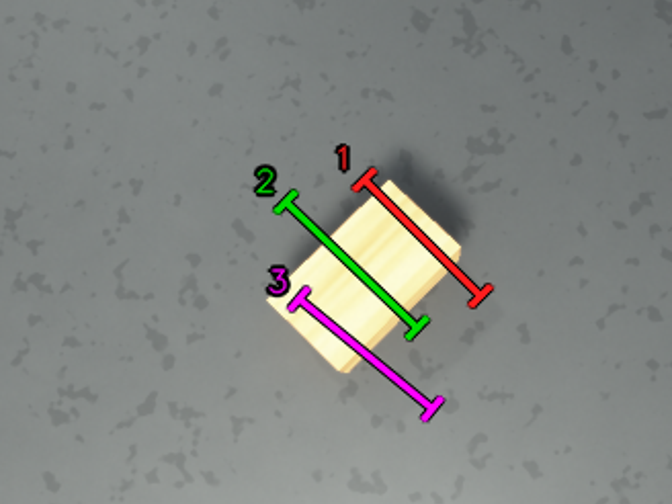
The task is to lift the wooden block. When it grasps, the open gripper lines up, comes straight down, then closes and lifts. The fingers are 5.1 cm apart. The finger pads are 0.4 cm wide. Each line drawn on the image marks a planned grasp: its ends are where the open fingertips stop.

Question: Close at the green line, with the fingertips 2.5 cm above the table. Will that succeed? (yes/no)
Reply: no
